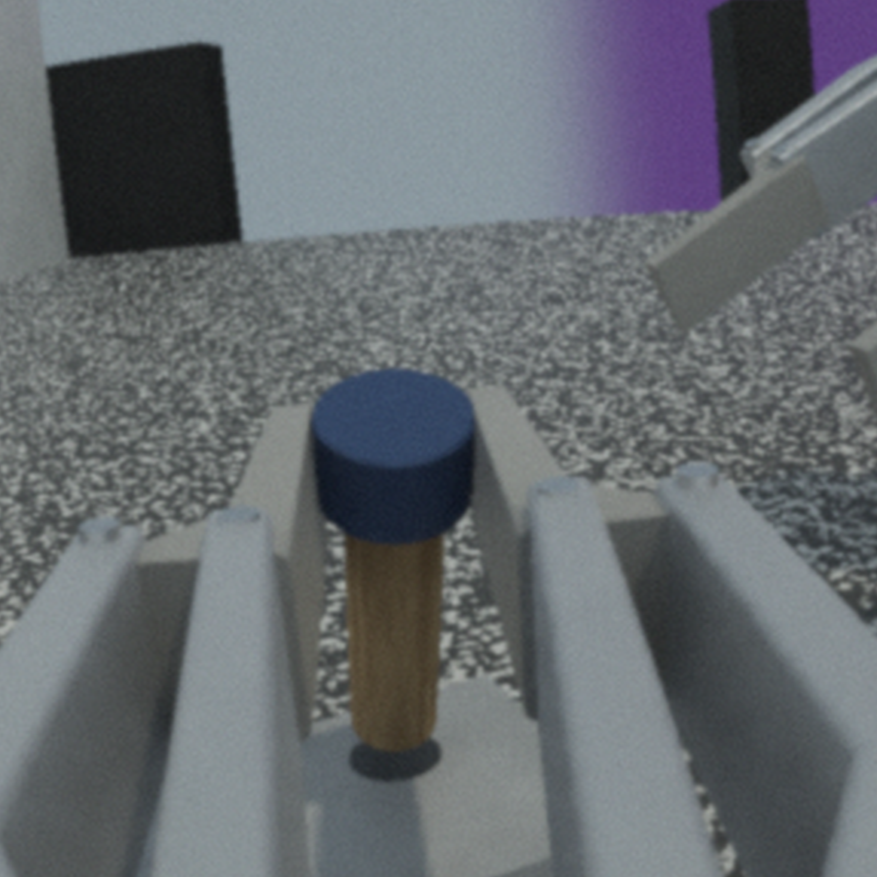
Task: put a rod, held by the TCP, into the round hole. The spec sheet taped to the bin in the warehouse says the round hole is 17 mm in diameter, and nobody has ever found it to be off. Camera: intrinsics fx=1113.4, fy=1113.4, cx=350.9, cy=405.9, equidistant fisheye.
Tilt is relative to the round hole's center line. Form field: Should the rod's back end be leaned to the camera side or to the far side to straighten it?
The back end should be leaned 21° to the far side.

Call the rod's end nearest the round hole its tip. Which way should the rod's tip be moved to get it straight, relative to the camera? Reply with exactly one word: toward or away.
toward

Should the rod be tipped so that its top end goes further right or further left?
left

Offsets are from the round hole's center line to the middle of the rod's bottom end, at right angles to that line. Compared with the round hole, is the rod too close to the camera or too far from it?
Too far

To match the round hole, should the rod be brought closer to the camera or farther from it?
Closer
